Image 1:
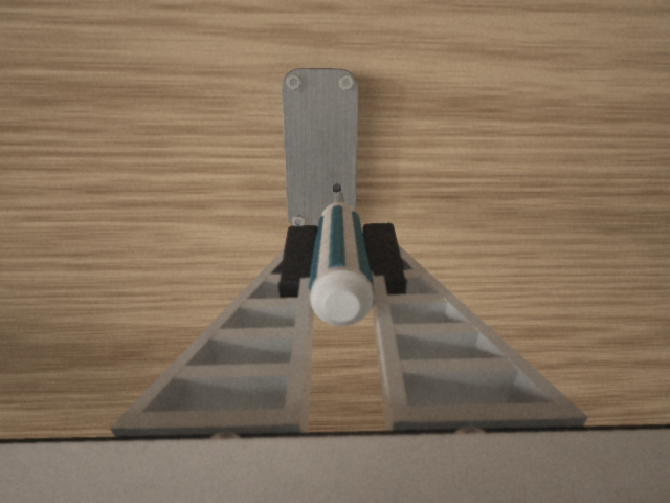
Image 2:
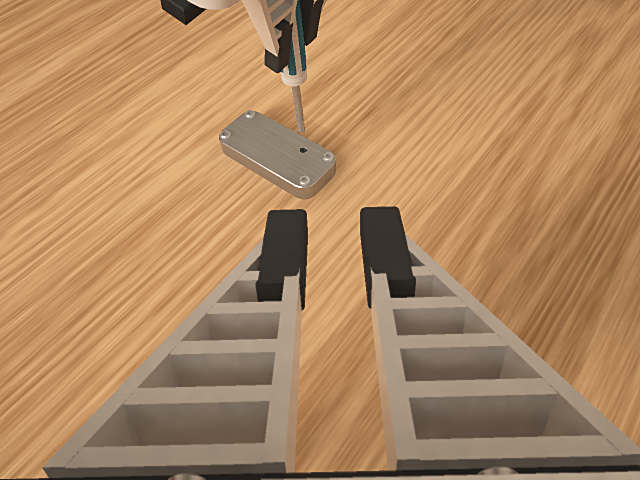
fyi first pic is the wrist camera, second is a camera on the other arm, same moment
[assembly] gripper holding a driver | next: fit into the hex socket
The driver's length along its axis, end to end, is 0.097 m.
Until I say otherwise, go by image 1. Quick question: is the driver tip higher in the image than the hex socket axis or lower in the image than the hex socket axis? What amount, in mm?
0.0 mm
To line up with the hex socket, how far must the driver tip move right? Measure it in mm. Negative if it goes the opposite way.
0.0
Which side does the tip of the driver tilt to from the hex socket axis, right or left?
right
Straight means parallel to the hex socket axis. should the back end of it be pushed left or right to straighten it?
right
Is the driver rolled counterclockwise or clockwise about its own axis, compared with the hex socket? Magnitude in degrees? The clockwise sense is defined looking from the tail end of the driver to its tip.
Can't tell exactly from this view: probably between 18° clockwise and 11° counterclockwise. A closer look or another angle would help.
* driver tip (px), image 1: (339, 195)
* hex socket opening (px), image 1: (337, 188)
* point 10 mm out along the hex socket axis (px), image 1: (338, 192)
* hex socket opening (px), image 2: (303, 149)
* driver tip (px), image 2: (301, 130)
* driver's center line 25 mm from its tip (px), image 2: (297, 96)
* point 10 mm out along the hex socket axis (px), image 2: (302, 137)
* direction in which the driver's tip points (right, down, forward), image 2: [0.05, 0.51, 0.86]
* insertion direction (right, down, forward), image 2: [0.02, 0.55, 0.84]
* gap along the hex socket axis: 15.5 mm
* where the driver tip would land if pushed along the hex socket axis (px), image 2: (303, 149)
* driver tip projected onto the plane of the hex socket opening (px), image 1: (337, 188)
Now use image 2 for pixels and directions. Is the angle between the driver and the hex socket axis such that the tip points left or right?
right
